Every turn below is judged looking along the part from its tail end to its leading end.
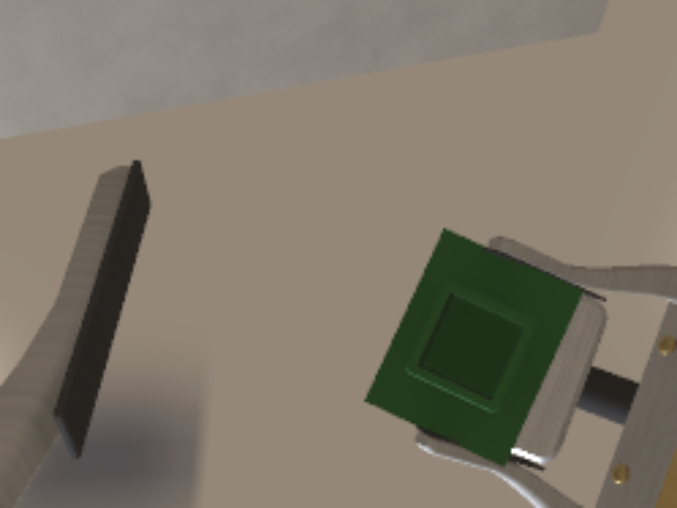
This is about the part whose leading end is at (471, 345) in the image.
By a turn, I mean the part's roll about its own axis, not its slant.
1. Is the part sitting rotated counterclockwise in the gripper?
yes
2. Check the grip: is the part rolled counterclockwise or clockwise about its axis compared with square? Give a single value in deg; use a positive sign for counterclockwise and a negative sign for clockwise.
4
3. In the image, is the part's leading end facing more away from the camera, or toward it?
toward
